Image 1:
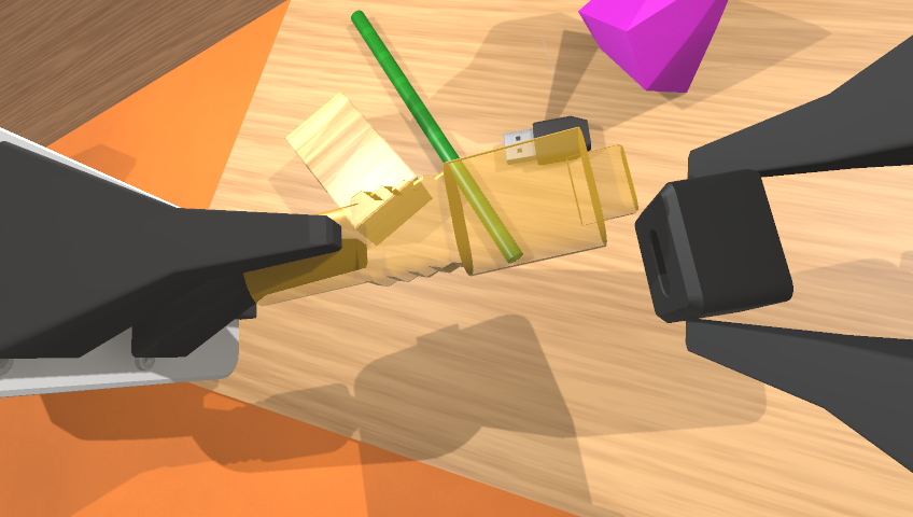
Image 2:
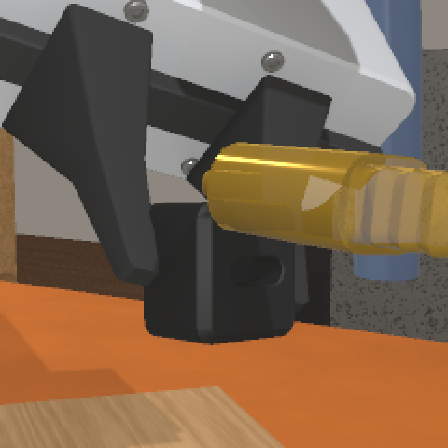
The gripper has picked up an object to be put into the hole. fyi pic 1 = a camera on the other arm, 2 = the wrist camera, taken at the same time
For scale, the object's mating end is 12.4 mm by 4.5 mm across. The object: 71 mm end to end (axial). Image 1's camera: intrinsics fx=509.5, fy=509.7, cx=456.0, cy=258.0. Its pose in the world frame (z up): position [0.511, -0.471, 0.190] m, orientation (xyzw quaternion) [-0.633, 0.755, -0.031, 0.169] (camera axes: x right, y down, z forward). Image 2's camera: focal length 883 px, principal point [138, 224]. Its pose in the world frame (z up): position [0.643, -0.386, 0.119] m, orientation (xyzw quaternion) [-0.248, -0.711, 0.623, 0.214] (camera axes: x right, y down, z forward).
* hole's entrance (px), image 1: [659, 262]
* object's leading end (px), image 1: [629, 178]
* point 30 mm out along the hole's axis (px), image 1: [503, 288]
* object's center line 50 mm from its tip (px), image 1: [356, 244]
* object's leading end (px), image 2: [228, 184]
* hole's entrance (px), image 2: [257, 271]
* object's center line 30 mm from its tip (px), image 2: [387, 205]
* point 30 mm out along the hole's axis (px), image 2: [405, 280]
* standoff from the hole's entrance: 6.0 mm
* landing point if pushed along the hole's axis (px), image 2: [202, 185]
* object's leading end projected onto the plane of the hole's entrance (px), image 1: [665, 171]
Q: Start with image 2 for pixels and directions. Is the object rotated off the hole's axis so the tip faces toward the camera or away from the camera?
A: toward
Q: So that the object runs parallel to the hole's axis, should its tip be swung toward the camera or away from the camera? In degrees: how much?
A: away, 1.6 degrees
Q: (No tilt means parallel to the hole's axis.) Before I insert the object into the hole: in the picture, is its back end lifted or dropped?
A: Dropped
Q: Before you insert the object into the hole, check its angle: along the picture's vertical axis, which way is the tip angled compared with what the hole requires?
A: Up
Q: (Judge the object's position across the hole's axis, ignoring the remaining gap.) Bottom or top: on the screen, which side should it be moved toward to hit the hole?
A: bottom
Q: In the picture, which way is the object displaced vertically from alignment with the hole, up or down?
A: Up
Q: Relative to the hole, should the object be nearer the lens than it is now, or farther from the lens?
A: Farther
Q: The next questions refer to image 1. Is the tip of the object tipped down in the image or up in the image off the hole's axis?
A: up
